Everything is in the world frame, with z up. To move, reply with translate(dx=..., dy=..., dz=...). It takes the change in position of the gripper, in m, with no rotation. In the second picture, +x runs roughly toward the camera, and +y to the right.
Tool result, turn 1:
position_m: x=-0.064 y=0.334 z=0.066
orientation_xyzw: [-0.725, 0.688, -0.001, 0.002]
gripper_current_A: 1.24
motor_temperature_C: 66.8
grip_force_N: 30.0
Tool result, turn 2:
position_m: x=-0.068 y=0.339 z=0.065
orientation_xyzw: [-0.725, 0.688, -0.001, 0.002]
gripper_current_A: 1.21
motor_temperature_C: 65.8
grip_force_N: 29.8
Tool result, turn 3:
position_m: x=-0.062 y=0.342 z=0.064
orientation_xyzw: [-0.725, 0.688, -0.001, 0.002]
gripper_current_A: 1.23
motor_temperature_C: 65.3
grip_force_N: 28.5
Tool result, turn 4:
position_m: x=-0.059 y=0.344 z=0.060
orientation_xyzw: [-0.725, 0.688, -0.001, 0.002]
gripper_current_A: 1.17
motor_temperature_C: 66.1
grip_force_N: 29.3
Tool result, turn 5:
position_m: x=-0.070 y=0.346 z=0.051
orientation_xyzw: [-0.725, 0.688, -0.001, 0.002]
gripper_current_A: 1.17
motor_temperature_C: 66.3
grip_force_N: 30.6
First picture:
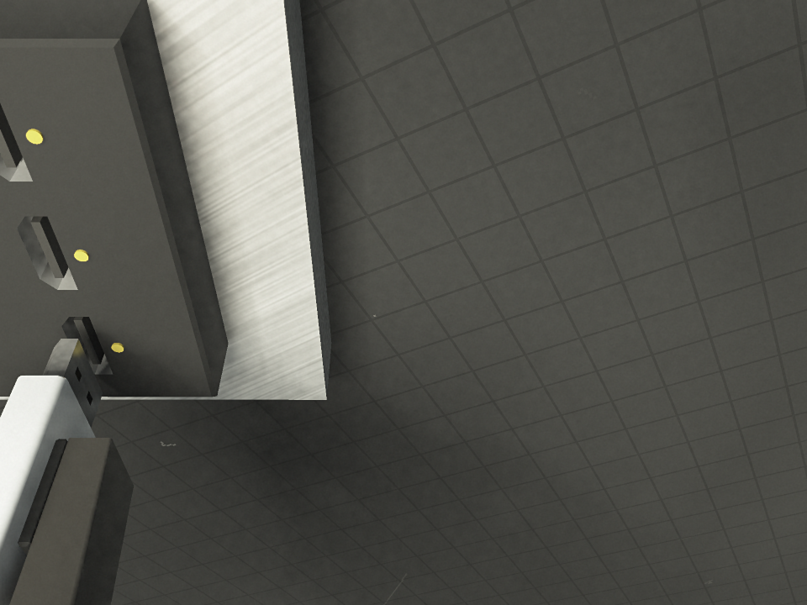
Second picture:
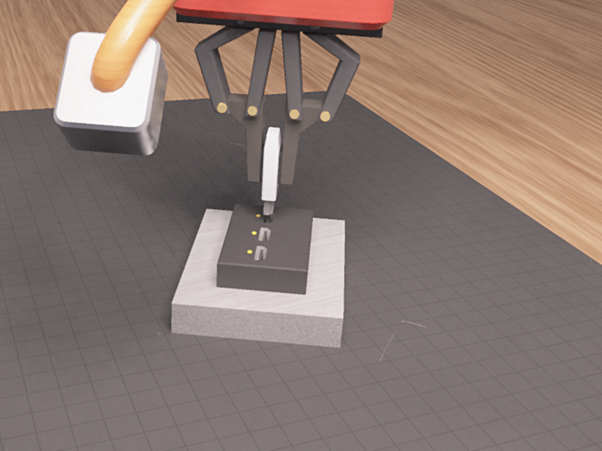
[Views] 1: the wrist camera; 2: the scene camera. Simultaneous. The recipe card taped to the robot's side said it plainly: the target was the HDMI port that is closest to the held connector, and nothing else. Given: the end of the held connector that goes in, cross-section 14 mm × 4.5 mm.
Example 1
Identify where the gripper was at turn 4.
x=-0.059 y=0.344 z=0.060
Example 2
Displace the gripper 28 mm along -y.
translate(dx=0.000, dy=-0.028, dz=0.000)
